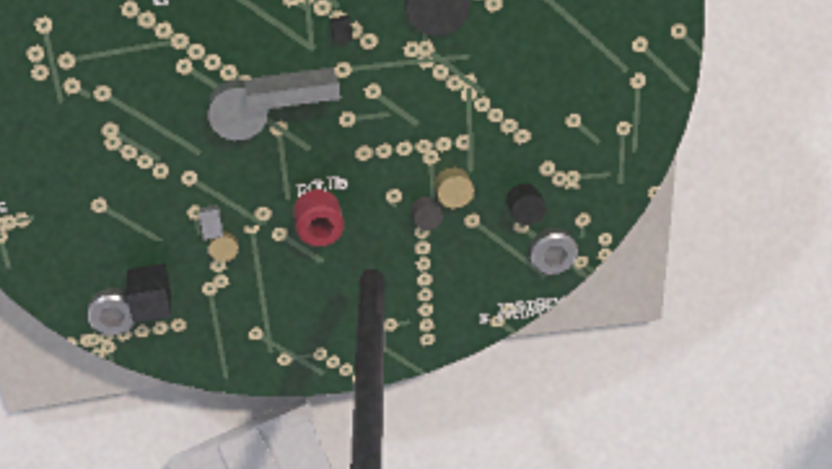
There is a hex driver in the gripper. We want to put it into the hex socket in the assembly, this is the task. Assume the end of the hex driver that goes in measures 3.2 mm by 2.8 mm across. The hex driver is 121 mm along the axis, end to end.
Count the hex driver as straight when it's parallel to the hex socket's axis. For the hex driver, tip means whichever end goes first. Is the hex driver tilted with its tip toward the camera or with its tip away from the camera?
It's tilted 3° with its tip away from the camera.
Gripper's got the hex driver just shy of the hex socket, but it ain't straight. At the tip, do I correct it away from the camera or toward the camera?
Toward
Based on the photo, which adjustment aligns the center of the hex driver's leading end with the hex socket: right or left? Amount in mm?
left, 4.7 mm
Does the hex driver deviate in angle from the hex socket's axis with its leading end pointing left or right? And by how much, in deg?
right, 9 degrees
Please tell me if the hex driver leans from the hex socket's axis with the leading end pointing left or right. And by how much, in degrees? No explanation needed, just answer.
right, 9 degrees
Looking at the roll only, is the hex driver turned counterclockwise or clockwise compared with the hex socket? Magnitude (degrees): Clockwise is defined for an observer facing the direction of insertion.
Unclear from this view: somewhere between 15 degrees clockwise and 13 degrees counterclockwise. I'd look again from closer, or from another side.
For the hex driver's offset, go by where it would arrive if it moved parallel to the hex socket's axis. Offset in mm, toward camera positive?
-5.8 mm
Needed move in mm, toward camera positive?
5.8 mm
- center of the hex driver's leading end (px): (372, 277)
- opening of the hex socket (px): (320, 228)
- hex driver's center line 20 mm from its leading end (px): (369, 372)
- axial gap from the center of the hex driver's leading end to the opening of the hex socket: 4.9 mm
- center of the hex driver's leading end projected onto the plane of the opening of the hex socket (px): (366, 257)
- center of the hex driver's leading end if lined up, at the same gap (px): (325, 247)
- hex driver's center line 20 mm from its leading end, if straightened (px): (397, 373)
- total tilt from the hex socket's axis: 9 degrees
